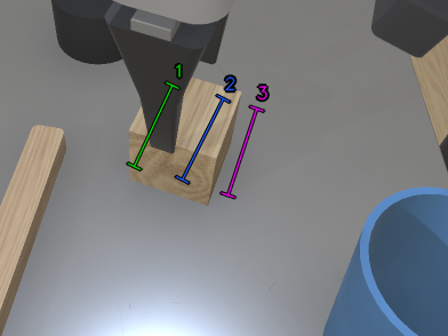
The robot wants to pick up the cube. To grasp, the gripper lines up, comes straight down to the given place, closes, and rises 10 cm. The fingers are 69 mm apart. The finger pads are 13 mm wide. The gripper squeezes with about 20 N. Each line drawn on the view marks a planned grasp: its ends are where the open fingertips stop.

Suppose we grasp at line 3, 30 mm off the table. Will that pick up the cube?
No
